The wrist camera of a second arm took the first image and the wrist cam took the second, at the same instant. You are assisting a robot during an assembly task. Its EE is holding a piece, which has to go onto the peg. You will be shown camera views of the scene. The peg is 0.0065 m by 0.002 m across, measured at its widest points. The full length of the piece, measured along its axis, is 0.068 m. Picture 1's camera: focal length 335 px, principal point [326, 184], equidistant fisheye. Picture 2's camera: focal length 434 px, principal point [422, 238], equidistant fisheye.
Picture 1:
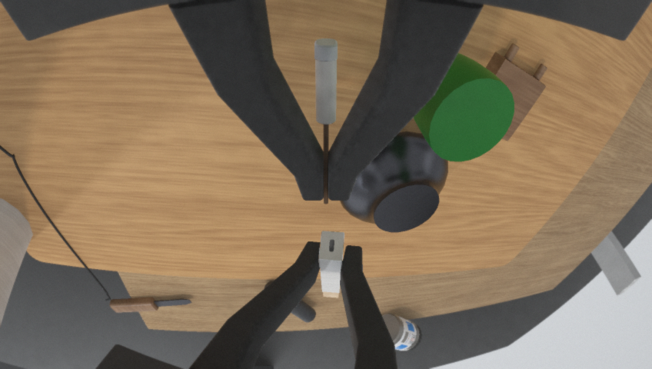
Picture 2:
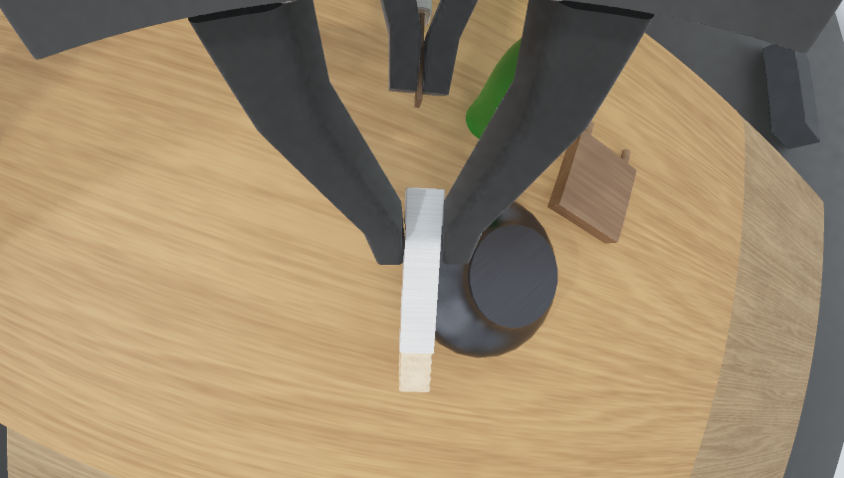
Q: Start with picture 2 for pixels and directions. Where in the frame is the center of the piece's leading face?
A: [424, 188]
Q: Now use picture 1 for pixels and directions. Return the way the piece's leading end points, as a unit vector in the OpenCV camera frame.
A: [-0.02, -0.59, -0.81]
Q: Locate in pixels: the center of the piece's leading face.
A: [331, 245]
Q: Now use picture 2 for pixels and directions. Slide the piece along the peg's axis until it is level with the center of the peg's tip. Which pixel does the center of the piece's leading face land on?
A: [426, 105]
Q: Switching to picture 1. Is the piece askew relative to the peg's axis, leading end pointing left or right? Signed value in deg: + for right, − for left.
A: -0.7
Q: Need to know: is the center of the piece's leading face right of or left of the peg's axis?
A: right
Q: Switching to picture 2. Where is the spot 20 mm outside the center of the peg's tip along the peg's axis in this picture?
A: [416, 155]
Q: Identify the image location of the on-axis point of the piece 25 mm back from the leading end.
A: [420, 264]
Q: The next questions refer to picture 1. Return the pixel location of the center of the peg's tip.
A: [326, 199]
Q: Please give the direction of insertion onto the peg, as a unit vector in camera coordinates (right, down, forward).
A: [0.00, -0.80, -0.60]
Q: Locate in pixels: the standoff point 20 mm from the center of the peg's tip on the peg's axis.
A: [326, 231]
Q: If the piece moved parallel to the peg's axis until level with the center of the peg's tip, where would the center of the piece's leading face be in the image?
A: [332, 198]
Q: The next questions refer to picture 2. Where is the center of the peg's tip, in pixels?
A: [418, 103]
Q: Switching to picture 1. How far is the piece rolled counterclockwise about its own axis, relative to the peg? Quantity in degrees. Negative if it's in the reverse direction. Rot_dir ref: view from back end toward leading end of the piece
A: 5.5
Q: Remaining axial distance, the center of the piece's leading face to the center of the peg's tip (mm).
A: 31 mm
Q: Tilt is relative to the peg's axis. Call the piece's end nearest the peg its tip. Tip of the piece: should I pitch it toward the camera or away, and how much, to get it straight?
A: Away, 16.9°
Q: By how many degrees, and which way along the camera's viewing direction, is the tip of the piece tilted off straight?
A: 16.9° toward the camera
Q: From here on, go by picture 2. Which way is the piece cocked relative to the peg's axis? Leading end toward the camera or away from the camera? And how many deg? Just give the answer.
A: 16.8° toward
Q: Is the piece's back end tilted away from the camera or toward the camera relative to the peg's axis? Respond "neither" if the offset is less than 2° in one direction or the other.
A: away
